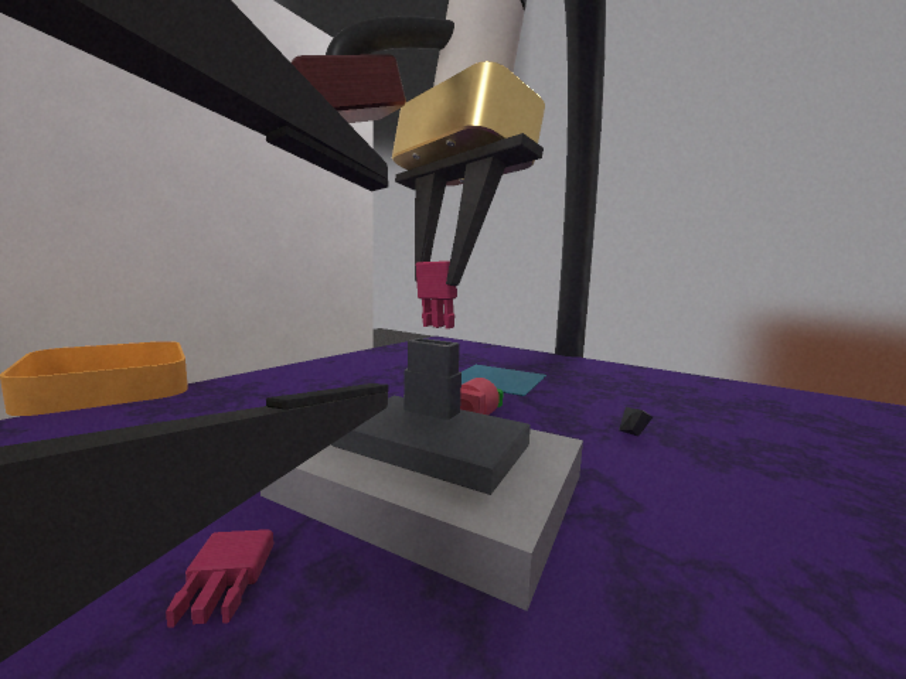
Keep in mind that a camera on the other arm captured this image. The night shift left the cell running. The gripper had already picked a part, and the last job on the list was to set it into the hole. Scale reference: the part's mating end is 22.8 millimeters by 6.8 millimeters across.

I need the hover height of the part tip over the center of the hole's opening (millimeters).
9
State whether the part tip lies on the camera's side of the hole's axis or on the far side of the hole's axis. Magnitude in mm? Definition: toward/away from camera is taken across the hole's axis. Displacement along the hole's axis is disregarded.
Can't tell exactly from this view: somewhere between 1 mm to the camera's side and 20 mm to the far side. A closer look or another angle would help.
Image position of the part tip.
[438, 327]
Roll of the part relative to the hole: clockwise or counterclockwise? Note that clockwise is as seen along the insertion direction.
Clockwise
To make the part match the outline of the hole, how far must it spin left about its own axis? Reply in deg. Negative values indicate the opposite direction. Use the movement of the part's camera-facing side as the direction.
-11
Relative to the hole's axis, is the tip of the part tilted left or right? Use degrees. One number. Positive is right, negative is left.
+4
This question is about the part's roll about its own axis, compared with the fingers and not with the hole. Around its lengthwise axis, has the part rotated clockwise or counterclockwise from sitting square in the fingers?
Counterclockwise
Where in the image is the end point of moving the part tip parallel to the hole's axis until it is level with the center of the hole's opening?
[438, 340]
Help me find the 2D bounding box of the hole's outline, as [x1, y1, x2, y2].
[414, 339, 452, 344]
